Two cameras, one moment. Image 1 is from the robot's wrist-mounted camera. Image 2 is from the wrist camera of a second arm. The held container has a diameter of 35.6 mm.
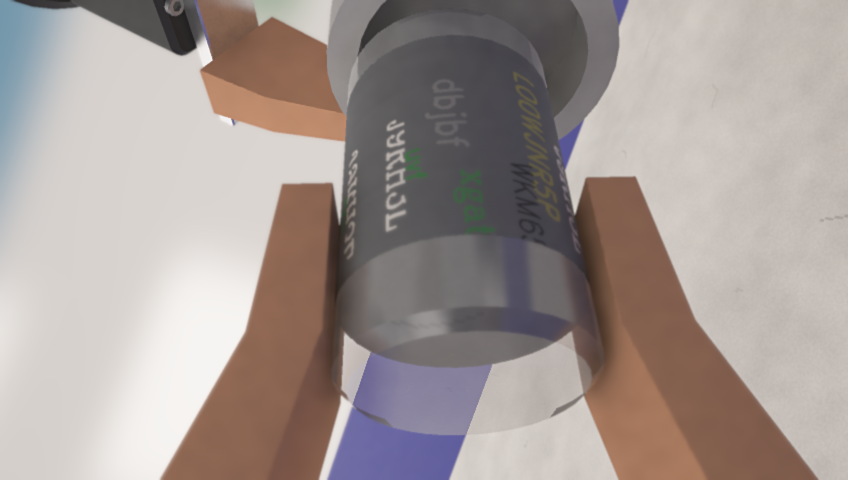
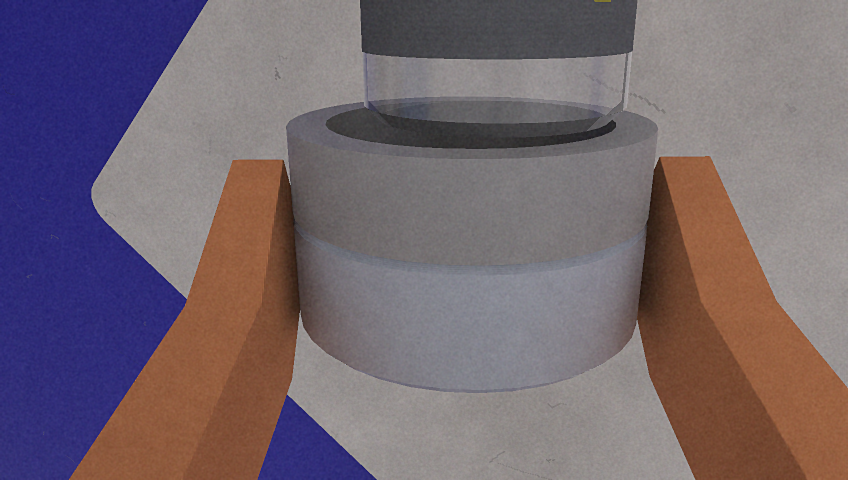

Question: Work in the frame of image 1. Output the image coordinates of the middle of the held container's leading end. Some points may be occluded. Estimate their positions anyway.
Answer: [445, 87]
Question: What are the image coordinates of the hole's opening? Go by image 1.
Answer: [472, 69]
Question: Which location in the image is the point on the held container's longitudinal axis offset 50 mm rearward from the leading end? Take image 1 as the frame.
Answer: [463, 324]
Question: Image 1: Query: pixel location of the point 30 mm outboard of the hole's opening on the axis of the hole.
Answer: [486, 193]
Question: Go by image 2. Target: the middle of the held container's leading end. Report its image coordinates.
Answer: [492, 116]
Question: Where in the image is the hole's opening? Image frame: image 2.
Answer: [468, 119]
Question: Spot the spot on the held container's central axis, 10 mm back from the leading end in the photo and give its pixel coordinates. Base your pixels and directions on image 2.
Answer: [494, 41]
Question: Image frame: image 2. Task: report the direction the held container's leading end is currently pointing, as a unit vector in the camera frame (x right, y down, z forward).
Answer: [0.01, 0.94, 0.34]
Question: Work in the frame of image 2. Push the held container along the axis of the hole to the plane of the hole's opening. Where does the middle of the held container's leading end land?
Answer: [492, 125]
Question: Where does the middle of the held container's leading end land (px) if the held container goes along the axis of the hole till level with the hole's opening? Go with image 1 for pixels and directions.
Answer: [445, 82]
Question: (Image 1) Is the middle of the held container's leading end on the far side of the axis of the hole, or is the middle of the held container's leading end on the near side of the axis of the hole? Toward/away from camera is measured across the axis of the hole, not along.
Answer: far side
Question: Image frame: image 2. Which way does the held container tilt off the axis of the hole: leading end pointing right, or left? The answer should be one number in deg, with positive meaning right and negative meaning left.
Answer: 0
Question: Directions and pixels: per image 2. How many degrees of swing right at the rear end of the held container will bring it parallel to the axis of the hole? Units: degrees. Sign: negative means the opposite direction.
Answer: 0
